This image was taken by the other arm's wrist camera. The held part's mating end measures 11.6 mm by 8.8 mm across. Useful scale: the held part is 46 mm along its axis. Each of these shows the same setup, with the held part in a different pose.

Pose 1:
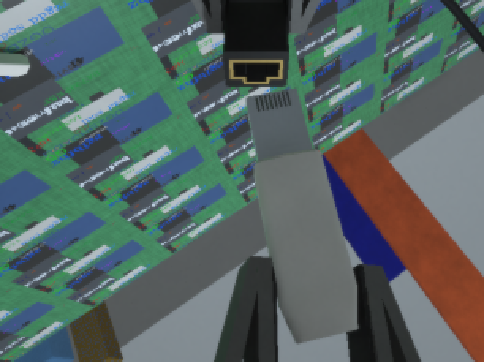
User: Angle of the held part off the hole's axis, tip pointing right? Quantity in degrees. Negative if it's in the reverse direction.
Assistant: -11

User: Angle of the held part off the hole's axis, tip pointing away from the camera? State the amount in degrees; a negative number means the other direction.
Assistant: -8

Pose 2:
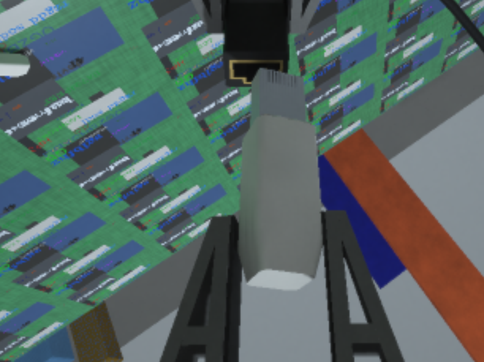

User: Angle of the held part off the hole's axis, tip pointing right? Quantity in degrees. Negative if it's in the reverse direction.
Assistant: +1

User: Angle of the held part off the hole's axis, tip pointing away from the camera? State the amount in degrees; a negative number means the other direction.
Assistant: +2

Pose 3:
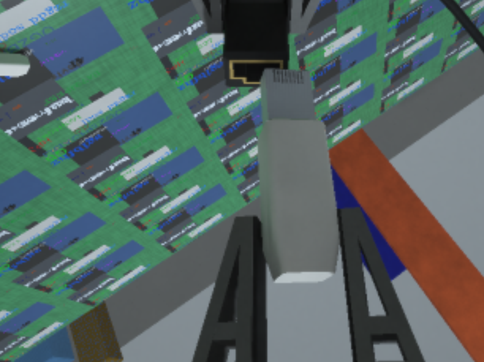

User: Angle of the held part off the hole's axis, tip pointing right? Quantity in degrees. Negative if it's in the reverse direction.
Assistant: -3

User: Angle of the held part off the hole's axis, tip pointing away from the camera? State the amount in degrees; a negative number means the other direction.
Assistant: -4

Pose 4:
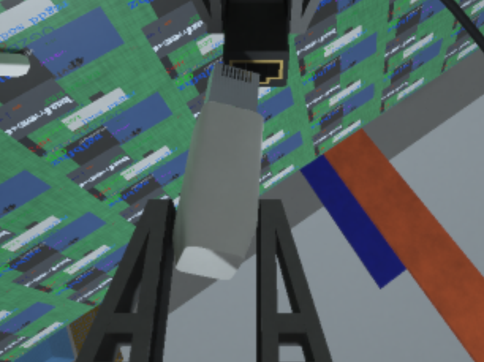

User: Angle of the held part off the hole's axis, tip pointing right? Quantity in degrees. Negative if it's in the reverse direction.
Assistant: +4

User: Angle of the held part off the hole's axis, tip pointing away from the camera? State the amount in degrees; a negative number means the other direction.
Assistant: +9

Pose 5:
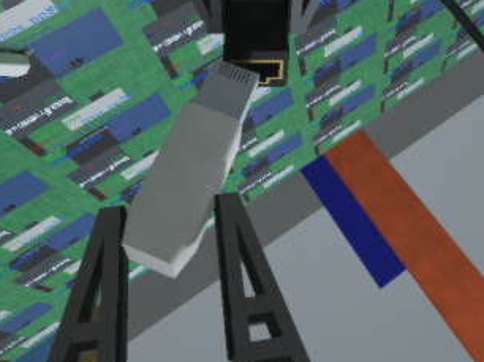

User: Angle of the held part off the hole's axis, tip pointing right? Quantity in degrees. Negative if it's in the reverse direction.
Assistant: +20

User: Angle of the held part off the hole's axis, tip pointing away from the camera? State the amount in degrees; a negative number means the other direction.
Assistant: +1
